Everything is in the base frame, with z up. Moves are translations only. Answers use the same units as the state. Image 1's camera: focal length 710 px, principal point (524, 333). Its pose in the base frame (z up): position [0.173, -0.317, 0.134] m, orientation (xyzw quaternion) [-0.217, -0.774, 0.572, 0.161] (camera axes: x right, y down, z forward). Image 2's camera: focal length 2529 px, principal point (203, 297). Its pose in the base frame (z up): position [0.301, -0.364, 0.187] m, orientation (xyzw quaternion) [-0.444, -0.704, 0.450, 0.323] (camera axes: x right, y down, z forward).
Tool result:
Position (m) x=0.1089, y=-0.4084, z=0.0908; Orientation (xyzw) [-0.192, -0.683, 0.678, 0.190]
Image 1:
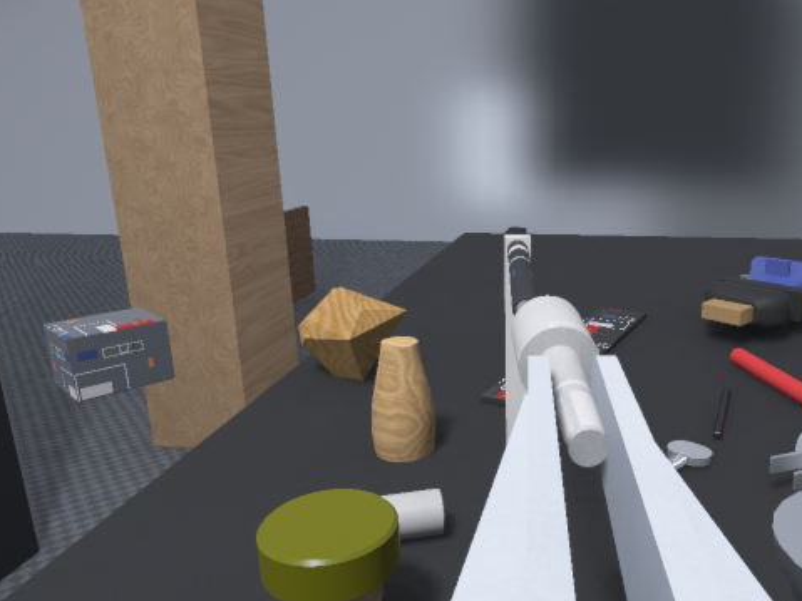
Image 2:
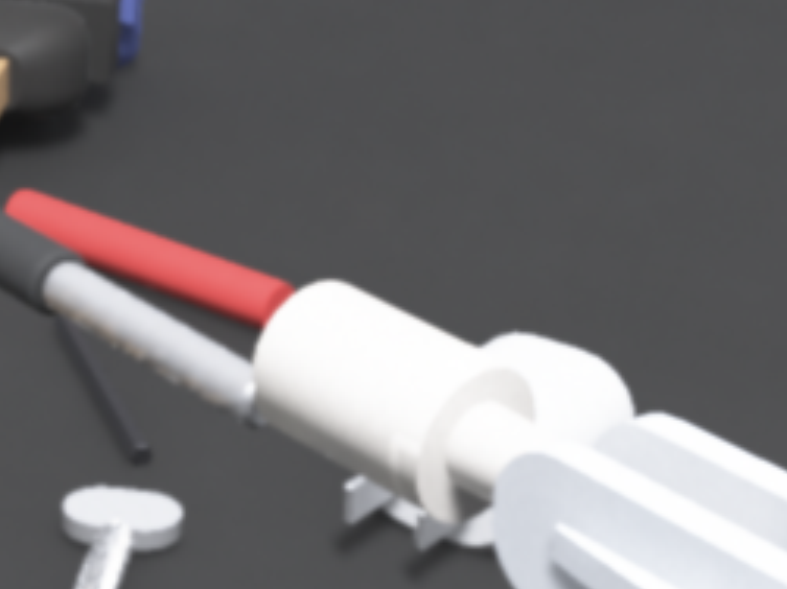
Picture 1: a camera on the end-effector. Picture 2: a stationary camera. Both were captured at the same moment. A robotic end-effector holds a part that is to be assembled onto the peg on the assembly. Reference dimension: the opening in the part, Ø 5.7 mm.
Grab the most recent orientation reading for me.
[-0.192, -0.683, 0.678, 0.190]

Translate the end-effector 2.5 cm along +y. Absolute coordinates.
x=0.1089, y=-0.3834, z=0.0908
